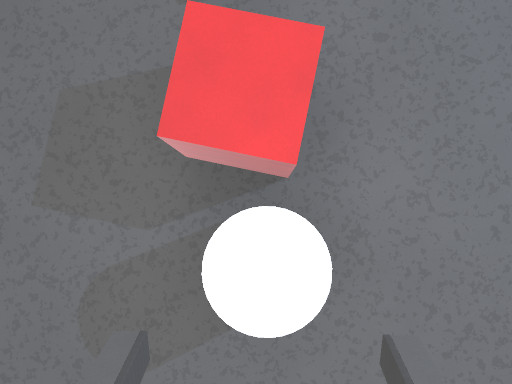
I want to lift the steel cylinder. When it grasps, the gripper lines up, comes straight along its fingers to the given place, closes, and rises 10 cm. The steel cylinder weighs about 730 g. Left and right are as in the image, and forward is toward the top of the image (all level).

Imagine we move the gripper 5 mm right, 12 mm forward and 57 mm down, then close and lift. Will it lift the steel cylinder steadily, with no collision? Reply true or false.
true

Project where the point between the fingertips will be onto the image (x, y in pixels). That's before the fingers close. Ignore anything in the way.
(275, 271)
